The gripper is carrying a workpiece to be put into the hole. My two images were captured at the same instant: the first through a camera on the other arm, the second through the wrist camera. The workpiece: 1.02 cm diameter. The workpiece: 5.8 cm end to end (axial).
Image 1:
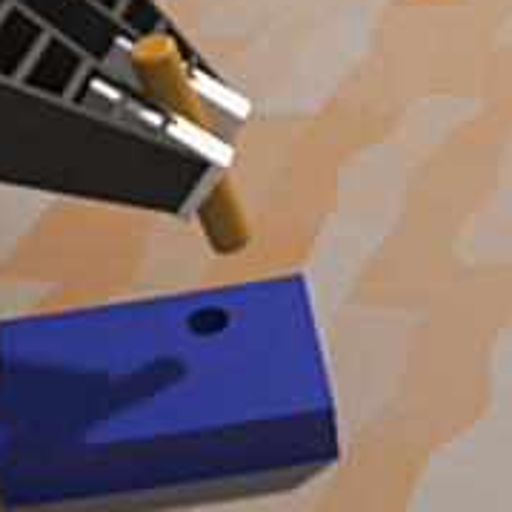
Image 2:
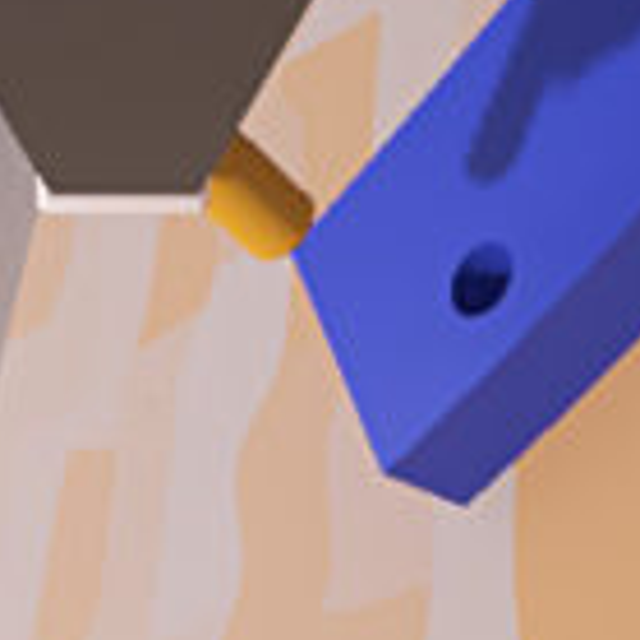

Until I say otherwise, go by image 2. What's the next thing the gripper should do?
Tilt the workpiece's rear end 12° down in the image, pivoting on its leading end. Shift the workpiece 7.0 mm up in the image and 6.9 mm toward the camera. Then guide it straight in.
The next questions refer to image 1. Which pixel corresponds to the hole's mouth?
(207, 321)
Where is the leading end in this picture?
(232, 241)
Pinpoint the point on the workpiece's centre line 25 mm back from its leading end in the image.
(198, 162)
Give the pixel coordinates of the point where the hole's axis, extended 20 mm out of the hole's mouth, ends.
(196, 257)
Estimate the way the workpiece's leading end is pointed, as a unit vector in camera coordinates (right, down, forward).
[0.31, 0.79, 0.53]
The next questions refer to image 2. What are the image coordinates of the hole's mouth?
(481, 279)
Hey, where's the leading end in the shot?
(287, 231)
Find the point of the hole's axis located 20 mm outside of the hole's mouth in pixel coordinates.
(377, 217)
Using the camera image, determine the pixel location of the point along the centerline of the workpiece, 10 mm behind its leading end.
(236, 184)
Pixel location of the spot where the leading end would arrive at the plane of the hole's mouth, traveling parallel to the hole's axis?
(426, 308)
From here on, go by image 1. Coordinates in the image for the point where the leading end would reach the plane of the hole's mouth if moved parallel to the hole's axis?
(245, 325)
